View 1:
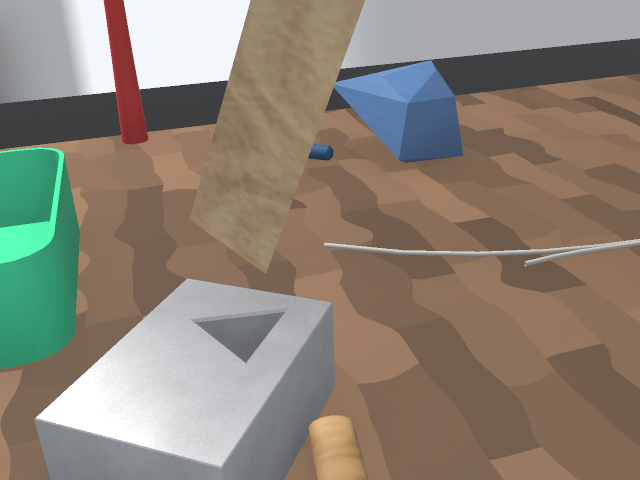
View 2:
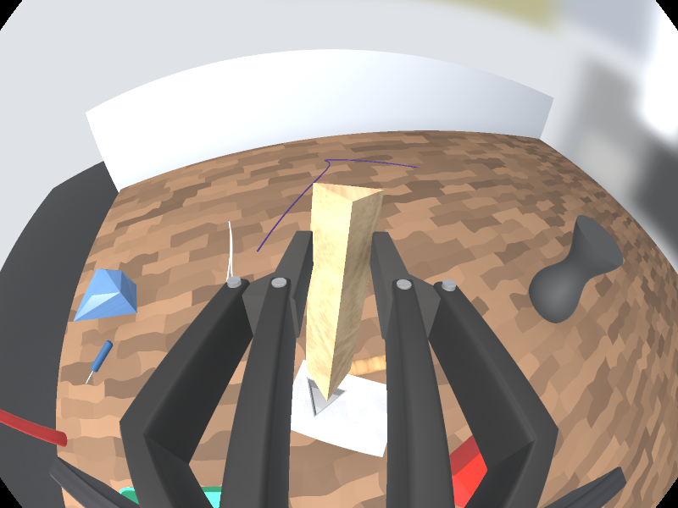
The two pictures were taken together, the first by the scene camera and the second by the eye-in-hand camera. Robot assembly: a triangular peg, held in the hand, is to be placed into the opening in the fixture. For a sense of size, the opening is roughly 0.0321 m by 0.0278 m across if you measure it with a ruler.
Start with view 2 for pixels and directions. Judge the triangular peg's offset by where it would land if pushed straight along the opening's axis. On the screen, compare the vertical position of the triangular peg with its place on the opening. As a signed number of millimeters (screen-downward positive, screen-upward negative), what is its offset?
-5 mm
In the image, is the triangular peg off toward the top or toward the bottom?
Top
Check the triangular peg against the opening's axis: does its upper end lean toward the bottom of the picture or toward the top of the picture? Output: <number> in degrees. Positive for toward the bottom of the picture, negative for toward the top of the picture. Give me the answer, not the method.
-21
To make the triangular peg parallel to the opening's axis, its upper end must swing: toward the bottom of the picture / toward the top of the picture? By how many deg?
Down, 21°
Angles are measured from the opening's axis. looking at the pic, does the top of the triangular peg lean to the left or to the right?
right
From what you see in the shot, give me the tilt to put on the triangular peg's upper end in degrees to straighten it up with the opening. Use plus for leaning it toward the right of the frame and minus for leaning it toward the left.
-4°
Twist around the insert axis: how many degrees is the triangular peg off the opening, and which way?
17°, counterclockwise
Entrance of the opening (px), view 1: (241, 328)
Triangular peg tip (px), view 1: (245, 237)
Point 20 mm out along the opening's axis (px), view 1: (237, 278)
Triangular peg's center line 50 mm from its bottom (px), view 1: (293, 93)
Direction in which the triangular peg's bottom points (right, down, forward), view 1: [-0.32, 0.81, 0.50]
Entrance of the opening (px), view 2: (322, 394)
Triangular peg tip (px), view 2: (327, 378)
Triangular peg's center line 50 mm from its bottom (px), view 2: (333, 327)
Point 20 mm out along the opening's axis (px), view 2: (321, 390)
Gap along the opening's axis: 37 mm
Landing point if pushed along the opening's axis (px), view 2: (328, 389)
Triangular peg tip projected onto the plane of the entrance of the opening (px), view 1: (253, 336)
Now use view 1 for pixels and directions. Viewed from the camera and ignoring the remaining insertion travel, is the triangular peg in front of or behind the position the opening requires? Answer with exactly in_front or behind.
in_front
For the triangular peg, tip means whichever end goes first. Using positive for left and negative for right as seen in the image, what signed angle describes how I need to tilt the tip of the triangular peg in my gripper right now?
-20°
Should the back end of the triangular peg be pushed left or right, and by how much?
Left, 20°
